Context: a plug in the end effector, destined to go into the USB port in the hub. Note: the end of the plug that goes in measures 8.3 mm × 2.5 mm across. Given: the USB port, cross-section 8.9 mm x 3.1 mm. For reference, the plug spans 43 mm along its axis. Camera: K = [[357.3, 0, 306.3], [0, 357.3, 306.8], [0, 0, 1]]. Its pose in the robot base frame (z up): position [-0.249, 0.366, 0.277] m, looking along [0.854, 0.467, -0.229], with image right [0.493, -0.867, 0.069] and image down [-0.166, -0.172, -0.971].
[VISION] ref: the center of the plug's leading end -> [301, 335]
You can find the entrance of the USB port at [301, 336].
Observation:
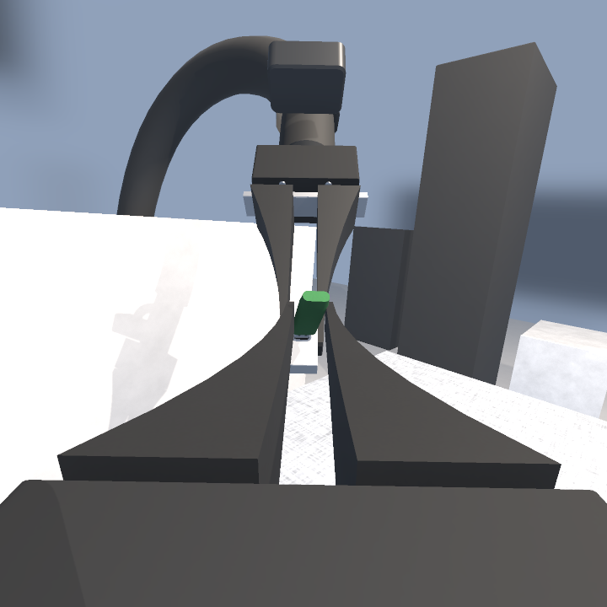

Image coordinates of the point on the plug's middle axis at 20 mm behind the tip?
[307, 319]
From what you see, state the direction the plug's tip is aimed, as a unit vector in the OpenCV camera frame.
[-0.17, 0.48, 0.86]
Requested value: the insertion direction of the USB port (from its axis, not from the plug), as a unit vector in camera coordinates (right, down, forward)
[0.00, 0.44, 0.90]
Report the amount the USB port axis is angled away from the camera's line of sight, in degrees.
21.6
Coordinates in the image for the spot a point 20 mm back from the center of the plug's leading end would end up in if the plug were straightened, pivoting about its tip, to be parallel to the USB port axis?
[300, 320]
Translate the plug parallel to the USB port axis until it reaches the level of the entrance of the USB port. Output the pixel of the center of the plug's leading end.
[301, 339]
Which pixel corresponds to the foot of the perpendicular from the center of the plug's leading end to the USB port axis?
[301, 332]
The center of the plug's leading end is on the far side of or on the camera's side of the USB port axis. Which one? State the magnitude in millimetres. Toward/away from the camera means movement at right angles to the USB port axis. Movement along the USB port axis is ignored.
1.7 mm to the camera's side
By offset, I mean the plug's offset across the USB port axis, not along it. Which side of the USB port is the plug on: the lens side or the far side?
the lens side
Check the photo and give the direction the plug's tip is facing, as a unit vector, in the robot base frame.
[0.58, 0.47, -0.67]
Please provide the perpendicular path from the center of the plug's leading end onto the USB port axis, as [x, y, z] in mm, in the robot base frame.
[0.9, 0.7, 1.3]
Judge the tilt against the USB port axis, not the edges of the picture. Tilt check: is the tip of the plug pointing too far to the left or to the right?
left
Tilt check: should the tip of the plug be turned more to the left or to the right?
right
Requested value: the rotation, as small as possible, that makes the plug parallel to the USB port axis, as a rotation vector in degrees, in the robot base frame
[-4, -6, -7]
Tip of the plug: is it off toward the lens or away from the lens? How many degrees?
Toward the lens, 2.1°
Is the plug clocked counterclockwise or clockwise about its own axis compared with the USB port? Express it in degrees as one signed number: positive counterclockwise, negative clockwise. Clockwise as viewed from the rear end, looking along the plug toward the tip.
3.7
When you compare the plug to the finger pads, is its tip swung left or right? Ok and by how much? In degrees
9.6° left
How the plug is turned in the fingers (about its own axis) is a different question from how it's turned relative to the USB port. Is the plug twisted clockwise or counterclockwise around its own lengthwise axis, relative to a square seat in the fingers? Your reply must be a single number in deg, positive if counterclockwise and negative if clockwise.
3.9
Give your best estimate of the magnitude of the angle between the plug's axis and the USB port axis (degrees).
9.9
